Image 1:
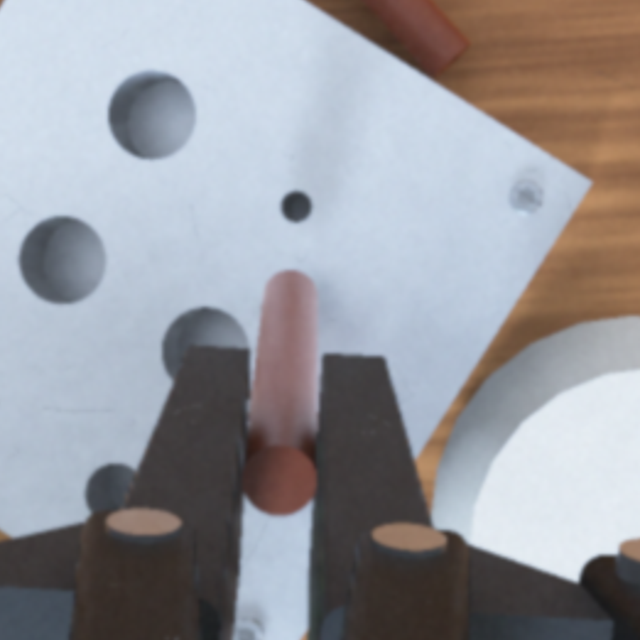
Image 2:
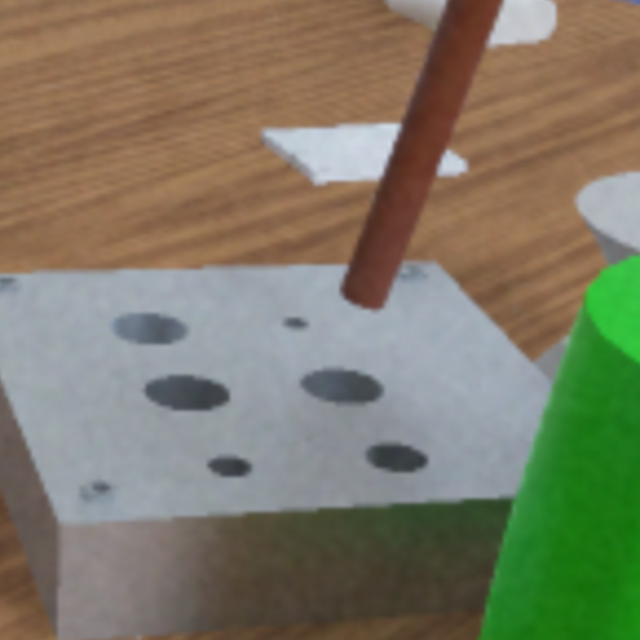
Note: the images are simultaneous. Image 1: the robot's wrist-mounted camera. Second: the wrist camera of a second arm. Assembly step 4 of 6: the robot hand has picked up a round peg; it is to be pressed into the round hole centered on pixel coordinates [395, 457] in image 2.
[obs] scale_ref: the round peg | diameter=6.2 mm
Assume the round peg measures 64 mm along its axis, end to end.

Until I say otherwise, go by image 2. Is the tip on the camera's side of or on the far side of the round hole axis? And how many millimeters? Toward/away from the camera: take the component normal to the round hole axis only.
30.9 mm to the far side

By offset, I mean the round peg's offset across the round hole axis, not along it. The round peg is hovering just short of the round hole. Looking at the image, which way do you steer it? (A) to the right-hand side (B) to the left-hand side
A

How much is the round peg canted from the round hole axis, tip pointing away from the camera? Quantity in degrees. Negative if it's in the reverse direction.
4

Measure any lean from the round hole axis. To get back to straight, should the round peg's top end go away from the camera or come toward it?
Away

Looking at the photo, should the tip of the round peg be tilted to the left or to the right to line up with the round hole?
To the right.

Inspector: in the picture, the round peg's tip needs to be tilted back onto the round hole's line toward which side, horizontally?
Right

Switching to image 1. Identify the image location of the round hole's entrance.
(116,494)

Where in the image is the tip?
(290,296)

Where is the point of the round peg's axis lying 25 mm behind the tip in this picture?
(286,355)

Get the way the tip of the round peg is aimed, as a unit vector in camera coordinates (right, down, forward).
[-0.01, -0.27, 0.96]

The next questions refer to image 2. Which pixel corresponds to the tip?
(362,297)

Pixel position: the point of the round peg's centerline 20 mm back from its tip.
(419,147)

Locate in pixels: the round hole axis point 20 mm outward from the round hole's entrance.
(420,288)

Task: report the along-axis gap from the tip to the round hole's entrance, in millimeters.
6.8

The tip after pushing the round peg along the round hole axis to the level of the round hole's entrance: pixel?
(356,348)

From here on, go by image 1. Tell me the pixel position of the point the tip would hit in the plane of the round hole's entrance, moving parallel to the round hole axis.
(295,295)

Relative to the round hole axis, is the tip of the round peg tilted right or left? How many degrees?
5 deg left

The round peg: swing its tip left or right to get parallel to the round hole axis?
right
